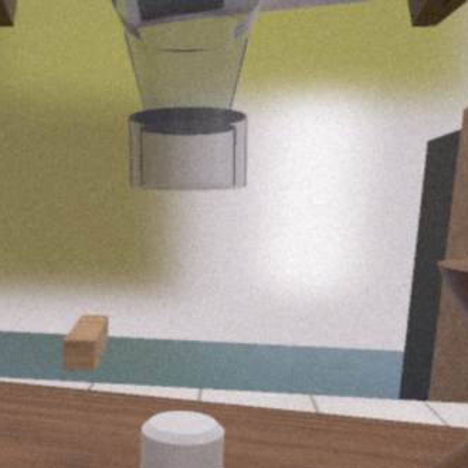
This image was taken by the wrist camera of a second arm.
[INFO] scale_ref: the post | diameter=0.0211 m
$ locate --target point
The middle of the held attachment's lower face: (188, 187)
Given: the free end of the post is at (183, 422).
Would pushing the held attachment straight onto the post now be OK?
No. Tilt the held attachment's back end 2.4 deg right, pivoting on its bottom. Shift the held attachment 0.8 mm right and 4.6 mm farther from the camera. Then guide it straight on.
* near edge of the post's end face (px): (182, 433)
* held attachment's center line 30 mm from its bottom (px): (187, 47)
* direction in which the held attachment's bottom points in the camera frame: [0.01, 0.98, 0.18]
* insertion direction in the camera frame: [-0.03, 0.98, 0.21]
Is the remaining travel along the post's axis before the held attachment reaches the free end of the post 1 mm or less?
no
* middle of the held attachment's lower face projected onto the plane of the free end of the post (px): (179, 428)
